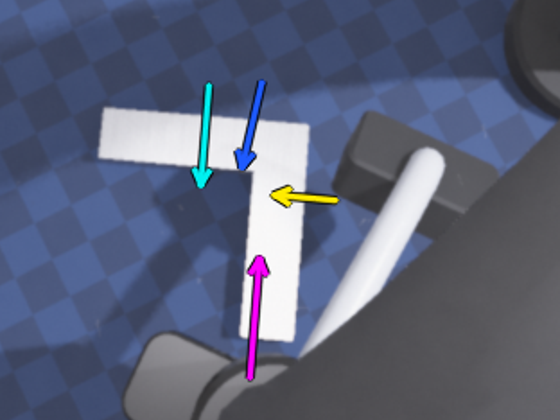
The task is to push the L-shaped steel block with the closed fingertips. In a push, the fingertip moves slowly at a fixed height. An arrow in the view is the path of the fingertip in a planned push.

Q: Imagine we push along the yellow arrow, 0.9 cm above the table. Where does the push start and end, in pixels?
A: From [335, 200] to [274, 195]

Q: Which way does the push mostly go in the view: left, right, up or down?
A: left

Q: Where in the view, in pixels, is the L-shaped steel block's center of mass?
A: [234, 192]

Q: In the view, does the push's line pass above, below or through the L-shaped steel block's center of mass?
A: Through it

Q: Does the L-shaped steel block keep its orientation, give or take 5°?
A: Yes
